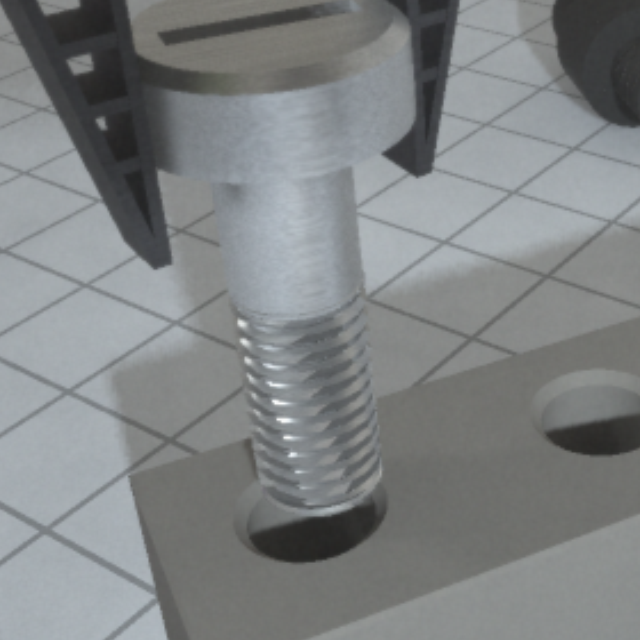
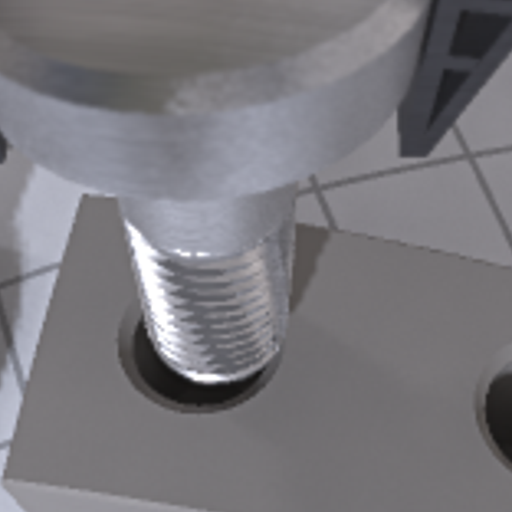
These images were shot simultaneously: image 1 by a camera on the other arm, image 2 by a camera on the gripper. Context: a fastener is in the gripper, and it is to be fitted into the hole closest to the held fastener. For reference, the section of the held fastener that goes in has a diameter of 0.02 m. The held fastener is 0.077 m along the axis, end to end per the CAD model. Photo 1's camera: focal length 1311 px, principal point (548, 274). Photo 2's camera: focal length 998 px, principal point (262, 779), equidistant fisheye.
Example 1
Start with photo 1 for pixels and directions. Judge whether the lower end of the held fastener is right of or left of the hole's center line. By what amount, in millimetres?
right, 2 mm

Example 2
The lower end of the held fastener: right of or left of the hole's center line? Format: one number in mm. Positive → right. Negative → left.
2

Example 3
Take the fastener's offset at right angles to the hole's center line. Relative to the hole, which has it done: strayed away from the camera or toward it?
away

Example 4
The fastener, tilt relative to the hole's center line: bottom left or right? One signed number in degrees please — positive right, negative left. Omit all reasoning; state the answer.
-0.3
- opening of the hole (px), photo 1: (310, 508)
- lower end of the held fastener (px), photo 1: (321, 478)
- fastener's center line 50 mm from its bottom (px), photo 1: (285, 202)
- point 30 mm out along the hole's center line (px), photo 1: (288, 355)
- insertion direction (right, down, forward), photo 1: [0.02, 0.85, 0.53]
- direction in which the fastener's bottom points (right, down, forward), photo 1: [0.01, 0.85, 0.53]
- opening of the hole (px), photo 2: (200, 337)
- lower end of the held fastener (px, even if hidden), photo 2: (217, 323)
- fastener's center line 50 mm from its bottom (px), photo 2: (201, 113)
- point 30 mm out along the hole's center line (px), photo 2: (187, 236)
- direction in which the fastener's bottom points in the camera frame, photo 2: [-0.01, -0.01, 1.00]
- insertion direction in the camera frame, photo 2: [0.00, -0.01, 1.00]
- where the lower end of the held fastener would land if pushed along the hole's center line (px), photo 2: (219, 336)
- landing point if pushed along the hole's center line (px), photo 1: (324, 500)
